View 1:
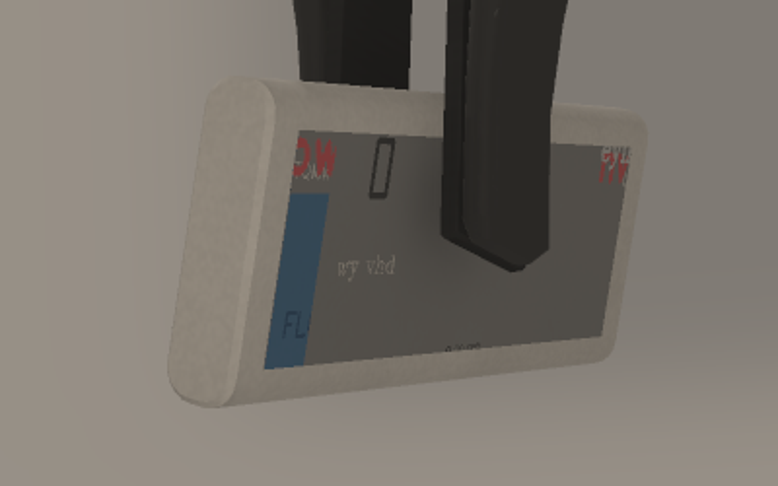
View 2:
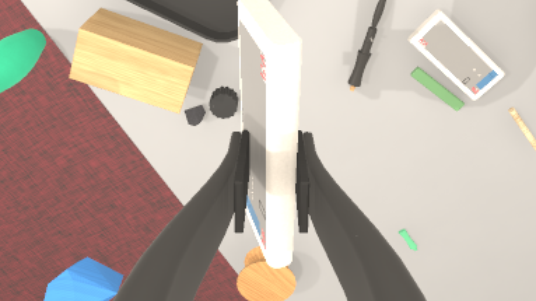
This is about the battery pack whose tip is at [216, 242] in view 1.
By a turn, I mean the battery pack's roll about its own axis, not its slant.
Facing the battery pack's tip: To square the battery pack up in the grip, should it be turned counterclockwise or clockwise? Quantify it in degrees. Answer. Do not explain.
counterclockwise, 19 deg
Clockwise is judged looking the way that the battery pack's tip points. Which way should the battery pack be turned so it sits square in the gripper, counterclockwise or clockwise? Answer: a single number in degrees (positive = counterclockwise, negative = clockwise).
-19
